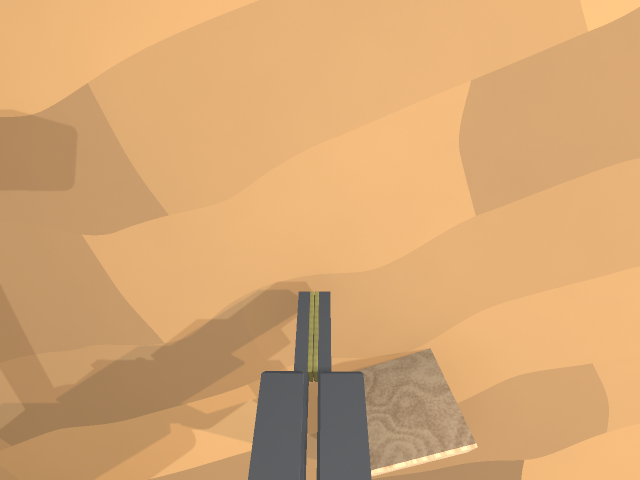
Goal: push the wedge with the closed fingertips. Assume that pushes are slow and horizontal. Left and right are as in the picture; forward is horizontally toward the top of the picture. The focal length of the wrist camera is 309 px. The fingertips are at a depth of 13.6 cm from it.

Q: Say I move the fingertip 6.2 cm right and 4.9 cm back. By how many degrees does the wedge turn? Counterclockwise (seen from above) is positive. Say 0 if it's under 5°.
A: -21

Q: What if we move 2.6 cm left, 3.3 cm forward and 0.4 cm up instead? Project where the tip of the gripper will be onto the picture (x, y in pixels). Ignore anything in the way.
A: (247, 229)

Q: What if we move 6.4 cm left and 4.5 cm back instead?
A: (184, 377)
